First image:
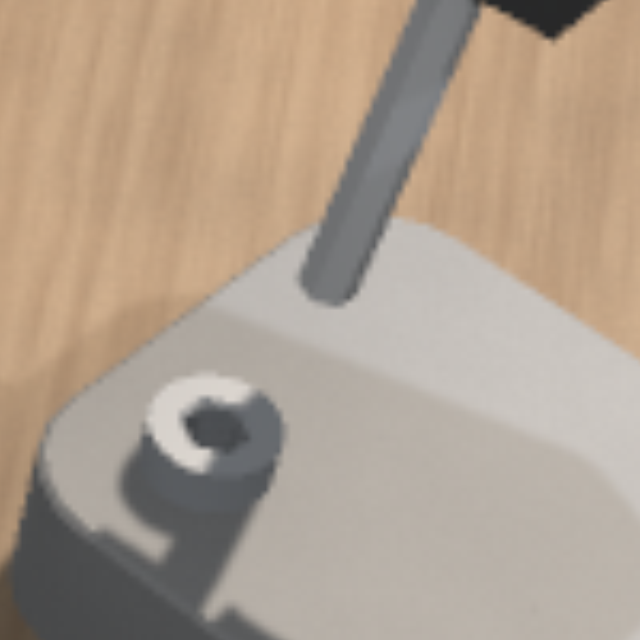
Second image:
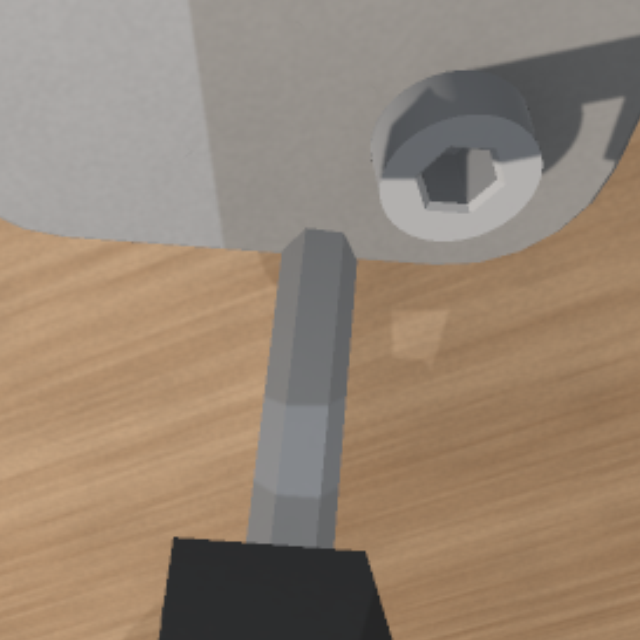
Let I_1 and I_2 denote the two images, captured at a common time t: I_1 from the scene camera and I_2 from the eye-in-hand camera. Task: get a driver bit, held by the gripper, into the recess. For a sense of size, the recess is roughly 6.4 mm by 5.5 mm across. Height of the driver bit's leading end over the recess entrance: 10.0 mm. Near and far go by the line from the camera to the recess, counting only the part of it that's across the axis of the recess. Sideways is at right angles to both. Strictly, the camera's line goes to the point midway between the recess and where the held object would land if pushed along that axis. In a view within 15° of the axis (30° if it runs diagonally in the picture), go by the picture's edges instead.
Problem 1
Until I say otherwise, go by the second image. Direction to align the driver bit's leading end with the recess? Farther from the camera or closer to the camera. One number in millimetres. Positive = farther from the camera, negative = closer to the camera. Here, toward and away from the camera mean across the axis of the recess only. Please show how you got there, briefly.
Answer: The second image: tip at (319, 252), recess at (460, 180)
The first image: tip at (325, 290), recess at (216, 425)
Let g be the gap along the axis, d the offset away from the second image's camera, and s the offset to the right in the second image
s ≈ -11.6 mm
In the second image it looks 2.1 mm out along the axis: 0.67 g + 0.74 d + 0.05 s = 2.1
In the first image it looks 6.2 mm across the axis (right is positive): -1.0 d - 0.07 s = 6.2
Solving: g = 10.0 mm, d = -5.4 mm
Final answer: +5.4

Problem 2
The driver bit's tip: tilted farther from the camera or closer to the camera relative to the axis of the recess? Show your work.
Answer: Tip at (319, 252)
20 mm back along its center line: (300, 443)
If it were straight, that would be at (352, 450)
The difference has a component of 14.9 px closer to the camera
At about 9.46 px/mm, that's 14.9 / 9.46 = 1.6 mm
Its rear end leans asin(1.6 / 20) = 5° that way, so its tip points farther from the camera
Final answer: farther

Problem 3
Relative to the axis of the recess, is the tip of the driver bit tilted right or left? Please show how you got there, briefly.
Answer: Tip at (319, 252)
20 mm back along its center line: (300, 443)
If it were straight, that would be at (352, 450)
The difference has a component of 48.8 px left
At about 14.72 px/mm, that's 48.8 / 14.72 = 3.3 mm
Its rear end leans asin(3.3 / 20) = 9° that way, so its tip points right
Final answer: right

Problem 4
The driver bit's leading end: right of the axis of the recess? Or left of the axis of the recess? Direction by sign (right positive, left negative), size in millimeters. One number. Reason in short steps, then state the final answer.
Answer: Tip at (319, 252), recess at (460, 180)
Gap along the axis ≈ 10.0 mm
Pushed straight in, it lands at (305, 167)
Its miss has a component of 148.9 px left
Scale that way ≈ 12.86 px/mm
Offset = 148.9 / 12.86 = 11.6 mm
Final answer: -11.6
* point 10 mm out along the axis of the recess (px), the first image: (236, 356)
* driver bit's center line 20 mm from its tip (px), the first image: (396, 126)
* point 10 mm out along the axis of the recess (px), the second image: (481, 265)
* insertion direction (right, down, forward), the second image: [-0.01, -0.80, 0.60]
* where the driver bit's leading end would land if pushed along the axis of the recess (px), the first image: (303, 360)
